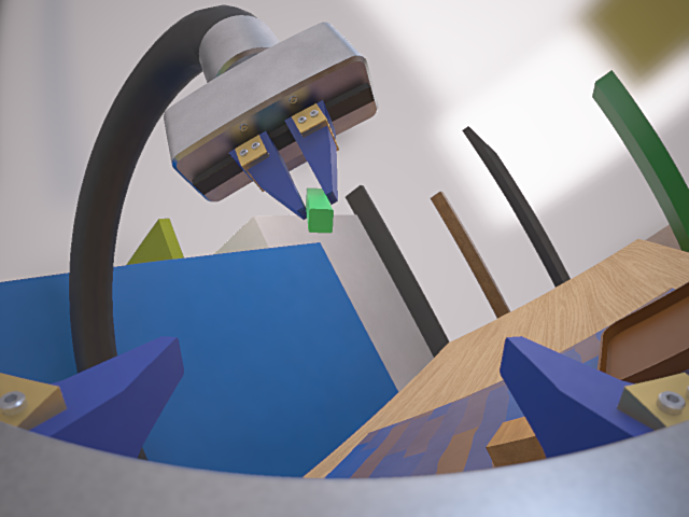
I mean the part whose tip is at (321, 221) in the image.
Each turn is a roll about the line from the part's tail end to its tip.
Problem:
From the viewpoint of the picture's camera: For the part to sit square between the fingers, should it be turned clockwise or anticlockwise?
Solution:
Anticlockwise
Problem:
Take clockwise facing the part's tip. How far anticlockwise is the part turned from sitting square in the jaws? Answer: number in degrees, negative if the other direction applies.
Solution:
-32
